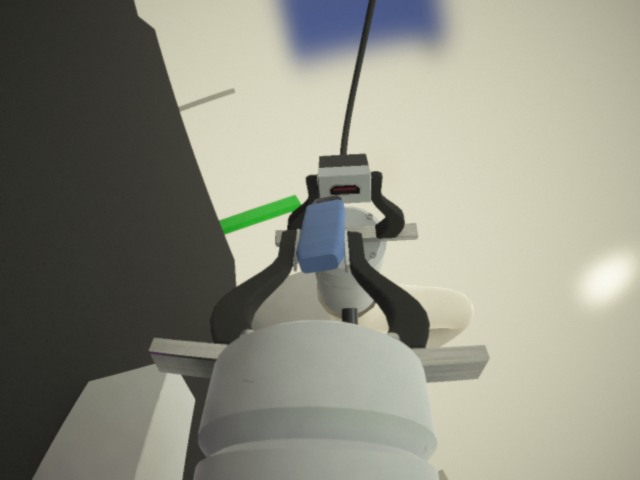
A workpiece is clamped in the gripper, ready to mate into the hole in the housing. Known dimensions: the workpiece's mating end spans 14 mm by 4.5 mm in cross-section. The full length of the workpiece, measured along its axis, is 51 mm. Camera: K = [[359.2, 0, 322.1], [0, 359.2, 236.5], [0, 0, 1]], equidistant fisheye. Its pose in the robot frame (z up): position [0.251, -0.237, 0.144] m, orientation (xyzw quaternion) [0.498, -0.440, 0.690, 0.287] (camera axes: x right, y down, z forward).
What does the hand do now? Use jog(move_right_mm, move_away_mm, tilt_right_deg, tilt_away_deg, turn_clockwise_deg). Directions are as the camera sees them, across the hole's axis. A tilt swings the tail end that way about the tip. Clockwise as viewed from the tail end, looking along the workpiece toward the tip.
jog(8.7, -2.1, 3, 4, 10)

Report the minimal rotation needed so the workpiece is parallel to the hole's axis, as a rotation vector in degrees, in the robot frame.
[0, 3, 4]

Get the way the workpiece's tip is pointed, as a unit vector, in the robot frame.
[0.78, -0.53, 0.33]

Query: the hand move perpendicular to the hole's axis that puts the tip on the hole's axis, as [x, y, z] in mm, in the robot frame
[-2.0, 1.9, 8.6]

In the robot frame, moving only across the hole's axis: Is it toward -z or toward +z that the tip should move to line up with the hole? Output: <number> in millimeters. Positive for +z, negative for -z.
+8.6

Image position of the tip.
(327, 201)

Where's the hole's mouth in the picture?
(345, 189)

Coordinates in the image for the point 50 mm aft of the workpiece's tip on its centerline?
(318, 263)

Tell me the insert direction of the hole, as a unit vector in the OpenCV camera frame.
[0.02, -0.57, 0.82]

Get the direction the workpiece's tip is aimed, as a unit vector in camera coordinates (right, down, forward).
[0.07, -0.52, 0.85]

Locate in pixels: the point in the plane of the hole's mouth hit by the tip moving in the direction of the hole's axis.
(327, 194)

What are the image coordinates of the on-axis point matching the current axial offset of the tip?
(345, 196)
